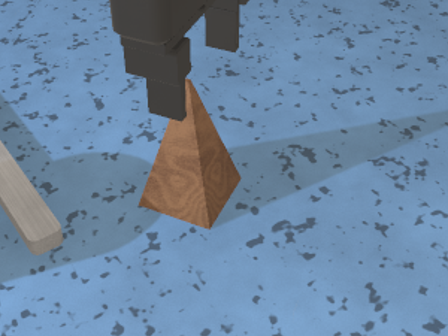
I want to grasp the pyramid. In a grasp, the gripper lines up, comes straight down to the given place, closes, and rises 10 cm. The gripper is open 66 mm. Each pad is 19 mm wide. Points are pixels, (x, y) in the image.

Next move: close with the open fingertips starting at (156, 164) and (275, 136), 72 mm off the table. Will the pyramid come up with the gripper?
No.
